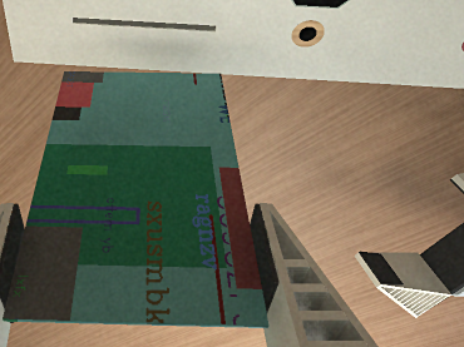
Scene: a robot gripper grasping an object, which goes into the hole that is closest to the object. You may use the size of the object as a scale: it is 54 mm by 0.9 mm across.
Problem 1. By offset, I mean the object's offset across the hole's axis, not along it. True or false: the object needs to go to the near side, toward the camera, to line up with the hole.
True
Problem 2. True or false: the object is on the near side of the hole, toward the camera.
False
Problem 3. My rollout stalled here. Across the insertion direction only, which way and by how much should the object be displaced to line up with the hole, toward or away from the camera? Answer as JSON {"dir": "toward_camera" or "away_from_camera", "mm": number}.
{"dir": "toward_camera", "mm": 1.8}
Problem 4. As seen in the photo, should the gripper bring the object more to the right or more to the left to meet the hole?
It should bring it more to the left.
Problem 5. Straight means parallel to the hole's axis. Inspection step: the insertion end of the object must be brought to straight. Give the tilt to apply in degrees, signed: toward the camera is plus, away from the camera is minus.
1.7°
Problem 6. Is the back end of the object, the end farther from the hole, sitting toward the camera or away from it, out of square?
Toward the camera
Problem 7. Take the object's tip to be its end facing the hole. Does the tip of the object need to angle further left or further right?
Further right
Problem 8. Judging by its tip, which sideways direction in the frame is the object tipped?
Left
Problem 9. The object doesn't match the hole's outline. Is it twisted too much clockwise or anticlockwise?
anticlockwise
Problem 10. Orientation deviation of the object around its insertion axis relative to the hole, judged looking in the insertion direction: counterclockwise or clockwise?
counterclockwise
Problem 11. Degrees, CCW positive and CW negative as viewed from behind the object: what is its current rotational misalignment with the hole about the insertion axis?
1.9°
